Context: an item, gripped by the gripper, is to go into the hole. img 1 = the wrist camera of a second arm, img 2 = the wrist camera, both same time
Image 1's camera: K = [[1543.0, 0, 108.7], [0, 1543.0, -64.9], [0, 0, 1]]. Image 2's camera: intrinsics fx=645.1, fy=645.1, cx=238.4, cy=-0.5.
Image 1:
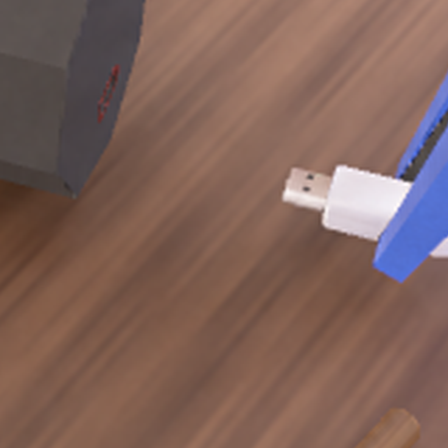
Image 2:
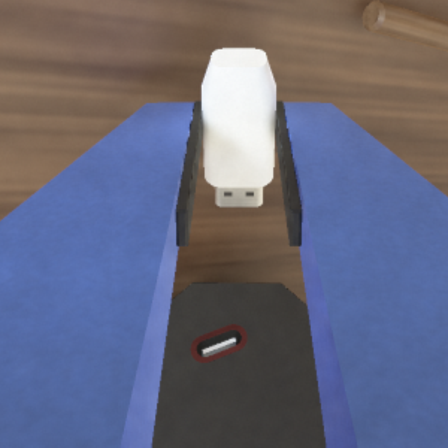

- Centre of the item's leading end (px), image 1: [286, 184]
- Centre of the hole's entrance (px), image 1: [108, 92]
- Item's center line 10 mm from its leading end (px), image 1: [348, 200]
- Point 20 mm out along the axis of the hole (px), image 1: [224, 122]
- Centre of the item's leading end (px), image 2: [238, 202]
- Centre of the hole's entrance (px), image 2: [219, 343]
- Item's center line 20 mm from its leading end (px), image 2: [238, 114]
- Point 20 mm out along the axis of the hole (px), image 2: [217, 277]
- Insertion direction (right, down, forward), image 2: [0.00, 0.86, 0.52]
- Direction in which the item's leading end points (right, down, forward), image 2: [0.00, 0.85, 0.52]
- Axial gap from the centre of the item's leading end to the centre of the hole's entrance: 32 mm
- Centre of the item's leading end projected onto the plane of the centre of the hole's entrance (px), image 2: [239, 313]
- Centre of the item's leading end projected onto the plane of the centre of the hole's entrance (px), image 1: [97, 135]
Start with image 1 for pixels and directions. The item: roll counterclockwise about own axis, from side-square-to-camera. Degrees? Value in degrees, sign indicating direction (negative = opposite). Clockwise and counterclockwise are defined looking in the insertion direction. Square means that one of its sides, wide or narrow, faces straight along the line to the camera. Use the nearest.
34.7
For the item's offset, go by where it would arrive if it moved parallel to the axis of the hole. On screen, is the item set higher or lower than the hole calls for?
lower
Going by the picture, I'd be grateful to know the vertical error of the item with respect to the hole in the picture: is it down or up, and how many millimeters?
Down, 7 mm
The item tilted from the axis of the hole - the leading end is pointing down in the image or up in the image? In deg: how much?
0.1 degrees down
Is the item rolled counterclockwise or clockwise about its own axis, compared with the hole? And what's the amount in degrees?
21.9 degrees clockwise
